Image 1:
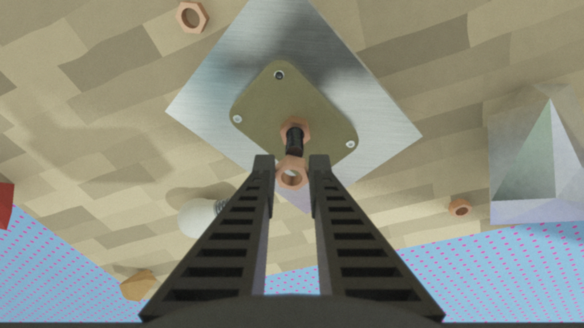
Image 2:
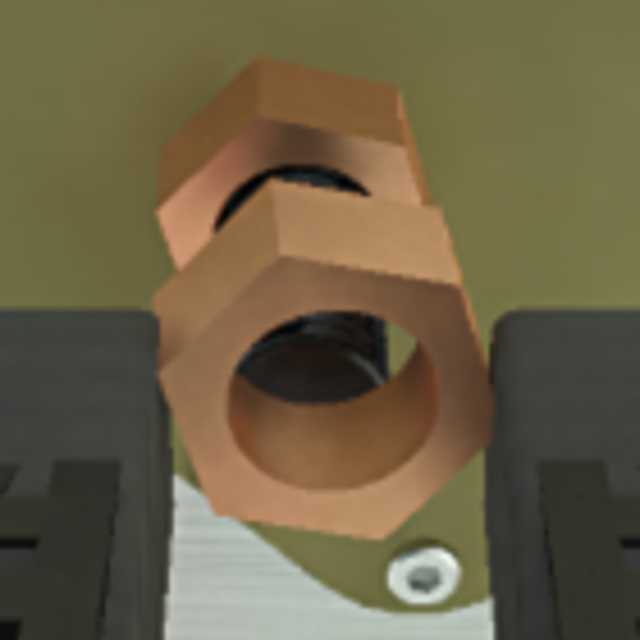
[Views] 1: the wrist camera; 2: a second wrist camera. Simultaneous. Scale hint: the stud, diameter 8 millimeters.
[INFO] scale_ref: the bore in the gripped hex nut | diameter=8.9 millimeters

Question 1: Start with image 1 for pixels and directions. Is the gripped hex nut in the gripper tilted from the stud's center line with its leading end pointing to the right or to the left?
right
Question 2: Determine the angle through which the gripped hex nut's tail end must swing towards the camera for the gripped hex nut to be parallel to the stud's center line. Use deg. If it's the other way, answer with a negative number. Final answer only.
2
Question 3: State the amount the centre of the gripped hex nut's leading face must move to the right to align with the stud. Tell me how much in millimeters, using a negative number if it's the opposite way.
0
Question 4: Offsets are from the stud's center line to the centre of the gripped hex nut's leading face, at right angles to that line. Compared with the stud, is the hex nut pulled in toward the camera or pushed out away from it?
Pushed out
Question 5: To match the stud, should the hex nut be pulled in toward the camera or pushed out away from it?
Pulled in
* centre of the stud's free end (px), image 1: (294, 153)
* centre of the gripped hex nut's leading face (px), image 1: (292, 167)
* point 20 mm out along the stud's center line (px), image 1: (293, 184)
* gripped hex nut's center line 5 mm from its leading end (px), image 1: (291, 175)
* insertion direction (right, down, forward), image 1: [0.03, -0.59, 0.81]
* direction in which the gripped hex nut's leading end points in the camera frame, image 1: [0.08, -0.61, 0.79]
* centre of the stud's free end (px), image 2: (307, 415)
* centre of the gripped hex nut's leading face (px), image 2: (320, 319)
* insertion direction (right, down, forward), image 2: [-0.03, -0.56, 0.83]
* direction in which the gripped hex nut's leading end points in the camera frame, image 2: [-0.08, -0.53, 0.84]
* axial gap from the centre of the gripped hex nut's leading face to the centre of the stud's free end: 2 mm
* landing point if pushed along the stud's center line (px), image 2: (319, 299)
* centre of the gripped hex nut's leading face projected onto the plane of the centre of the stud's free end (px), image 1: (292, 165)
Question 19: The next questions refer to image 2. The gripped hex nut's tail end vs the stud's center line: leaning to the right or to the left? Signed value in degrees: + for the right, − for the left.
3
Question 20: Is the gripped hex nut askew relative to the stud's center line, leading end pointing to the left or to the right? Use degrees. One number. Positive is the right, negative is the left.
-3
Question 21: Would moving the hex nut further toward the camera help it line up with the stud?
No
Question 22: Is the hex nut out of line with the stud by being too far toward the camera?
Yes
